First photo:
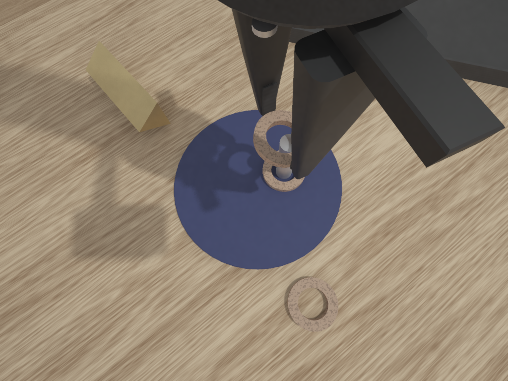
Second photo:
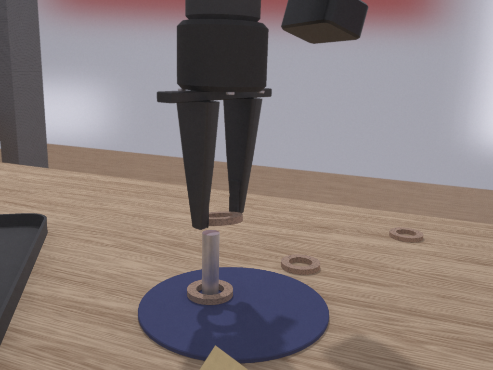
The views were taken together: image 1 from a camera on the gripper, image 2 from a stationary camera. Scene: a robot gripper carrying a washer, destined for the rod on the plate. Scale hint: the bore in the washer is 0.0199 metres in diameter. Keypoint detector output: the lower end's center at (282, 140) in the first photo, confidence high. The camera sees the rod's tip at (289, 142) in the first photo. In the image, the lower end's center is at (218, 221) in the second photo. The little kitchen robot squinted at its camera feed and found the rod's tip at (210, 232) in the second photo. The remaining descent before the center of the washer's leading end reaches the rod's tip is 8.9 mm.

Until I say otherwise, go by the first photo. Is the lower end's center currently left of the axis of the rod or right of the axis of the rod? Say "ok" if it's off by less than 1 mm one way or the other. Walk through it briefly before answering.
Lower end at (282, 140), rod at (289, 142)
Gap along the axis ≈ 8.9 mm
Pushed straight on, it lands at (281, 147)
Its miss has a component of 7.6 px left
Scale that way ≈ 1.68 px/mm
Offset = 7.6 / 1.68 = 4.5 mm
=> left
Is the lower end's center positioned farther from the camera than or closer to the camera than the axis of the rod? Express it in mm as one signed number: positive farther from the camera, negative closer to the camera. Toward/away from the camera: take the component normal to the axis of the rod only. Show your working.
The first photo: lower end at (282, 140), rod at (289, 142)
The second photo: lower end at (218, 221), rod at (210, 232)
Let g be the gap along the axis, d the offset away from the first photo's camera, and s the offset to the right in the first photo
s ≈ -4.5 mm
In the first photo it looks 0.5 mm out along the axis: 0.48 g + 0.88 d + 0.03 s = 0.5
In the second photo it looks 7.4 mm out along the axis: 0.94 g - 0.1 d + 0.32 s = 7.4
Solving: g = 9.0 mm, d = -4.2 mm
=> -4.2
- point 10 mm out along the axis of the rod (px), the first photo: (291, 134)
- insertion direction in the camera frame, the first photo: [0.04, 0.30, 0.95]
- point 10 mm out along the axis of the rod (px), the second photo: (211, 218)
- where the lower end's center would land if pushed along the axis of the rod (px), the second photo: (218, 234)
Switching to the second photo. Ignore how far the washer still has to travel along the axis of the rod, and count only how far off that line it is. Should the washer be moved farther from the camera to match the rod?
Yes
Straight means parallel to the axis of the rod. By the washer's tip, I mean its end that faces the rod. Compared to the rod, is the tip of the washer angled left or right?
Right.
